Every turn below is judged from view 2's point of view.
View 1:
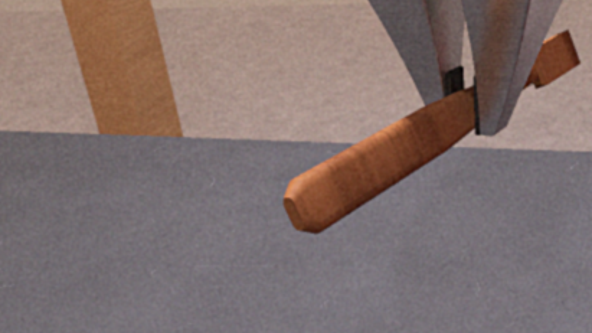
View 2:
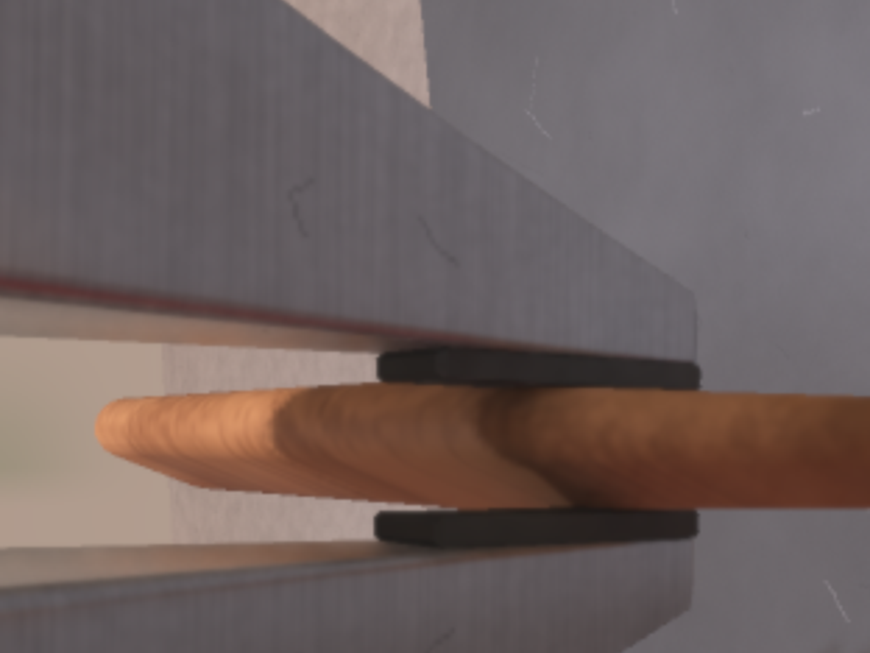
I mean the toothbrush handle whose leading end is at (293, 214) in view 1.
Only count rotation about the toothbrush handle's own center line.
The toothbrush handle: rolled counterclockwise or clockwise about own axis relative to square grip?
Clockwise

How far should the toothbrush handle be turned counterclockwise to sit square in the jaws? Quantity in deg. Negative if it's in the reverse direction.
23

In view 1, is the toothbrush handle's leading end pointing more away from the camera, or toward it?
Toward
